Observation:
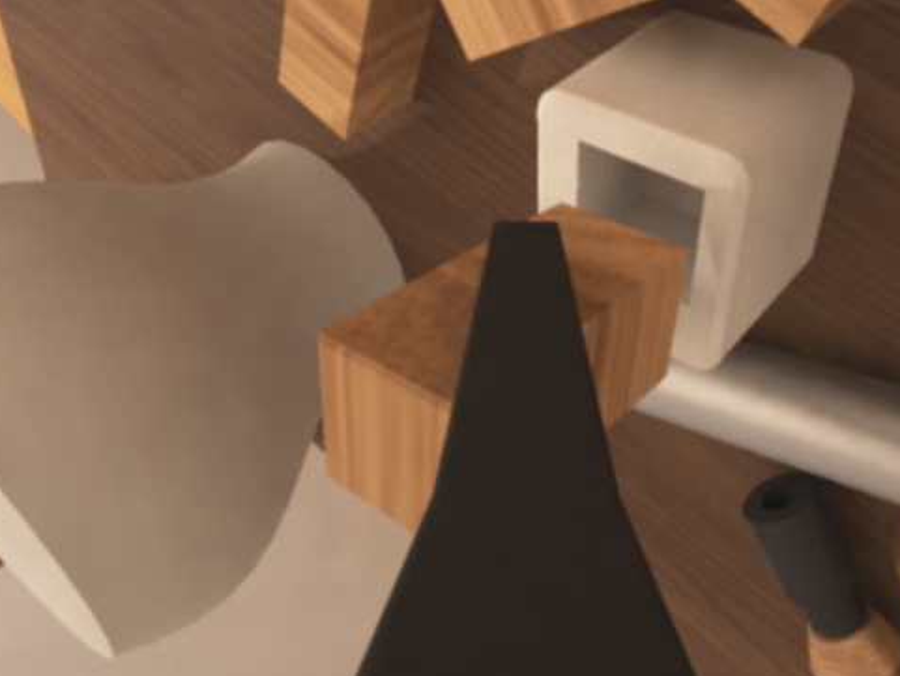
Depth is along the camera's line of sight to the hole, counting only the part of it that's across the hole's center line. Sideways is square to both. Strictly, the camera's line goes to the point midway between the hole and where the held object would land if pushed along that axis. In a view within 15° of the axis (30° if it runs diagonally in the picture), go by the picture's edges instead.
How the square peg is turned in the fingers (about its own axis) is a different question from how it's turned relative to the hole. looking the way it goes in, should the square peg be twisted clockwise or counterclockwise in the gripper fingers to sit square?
counterclockwise
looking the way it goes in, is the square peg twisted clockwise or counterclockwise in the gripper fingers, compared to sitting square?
clockwise
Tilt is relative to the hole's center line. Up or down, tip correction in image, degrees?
Up 6°
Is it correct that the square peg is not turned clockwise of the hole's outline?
Yes
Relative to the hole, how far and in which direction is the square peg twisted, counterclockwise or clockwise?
It's twisted 3° counterclockwise.
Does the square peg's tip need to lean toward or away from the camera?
It needs to lean toward the camera.
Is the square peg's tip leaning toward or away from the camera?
It's leaning away from the camera.
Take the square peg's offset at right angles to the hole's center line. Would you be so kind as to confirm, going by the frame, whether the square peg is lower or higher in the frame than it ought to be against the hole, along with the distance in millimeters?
Lower, 5 mm
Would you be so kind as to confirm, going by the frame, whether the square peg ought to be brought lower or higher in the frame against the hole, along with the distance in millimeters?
Higher, 5 mm
